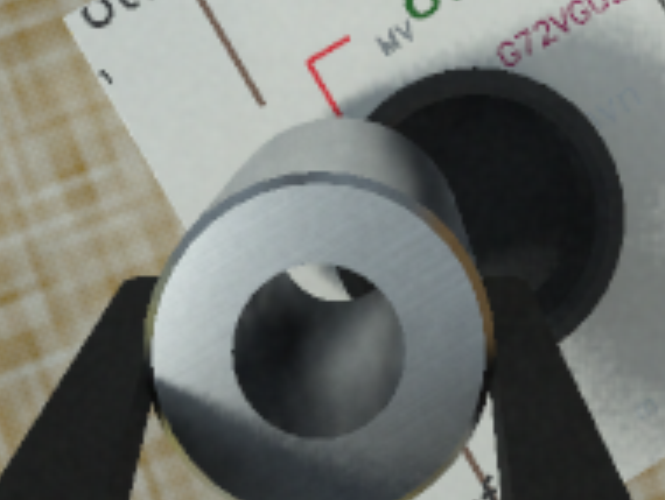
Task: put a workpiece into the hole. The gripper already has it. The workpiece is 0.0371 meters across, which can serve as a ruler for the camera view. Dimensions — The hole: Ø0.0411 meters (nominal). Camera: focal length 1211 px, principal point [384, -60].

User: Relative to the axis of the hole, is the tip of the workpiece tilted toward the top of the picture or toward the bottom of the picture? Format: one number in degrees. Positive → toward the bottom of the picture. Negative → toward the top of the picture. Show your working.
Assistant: Tip at [339, 240]
50 mm back along its center line: [321, 333]
If it were straight, that would be at [347, 332]
The difference has a component of 1.7 px toward the bottom of the picture
At about 9.21 px/mm, that's 1.7 / 9.21 = 0.2 mm
Its back end leans asin(0.2 / 50) = 0° that way
Answer: 0
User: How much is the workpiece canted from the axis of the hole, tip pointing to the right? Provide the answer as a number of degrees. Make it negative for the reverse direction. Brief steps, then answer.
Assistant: Tip at [339, 240]
50 mm back along its center line: [321, 333]
If it were straight, that would be at [347, 332]
The difference has a component of 25.7 px to the left
At about 9.11 px/mm, that's 25.7 / 9.11 = 2.8 mm
Its back end leans asin(2.8 / 50) = 3° that way, so its tip points to the right
Answer: 3
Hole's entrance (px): [477, 218]
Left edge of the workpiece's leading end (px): [216, 240]
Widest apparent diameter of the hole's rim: 248 px
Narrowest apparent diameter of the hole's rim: 242 px
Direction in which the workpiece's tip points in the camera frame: [0.00, 0.04, 1.00]
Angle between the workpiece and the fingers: 25°
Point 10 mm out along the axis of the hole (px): [486, 229]
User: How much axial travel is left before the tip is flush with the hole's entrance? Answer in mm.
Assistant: Can't tell exactly when looking along the axis: about 10 to 32 mm. A side view would settle it.
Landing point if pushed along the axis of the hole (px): [337, 218]
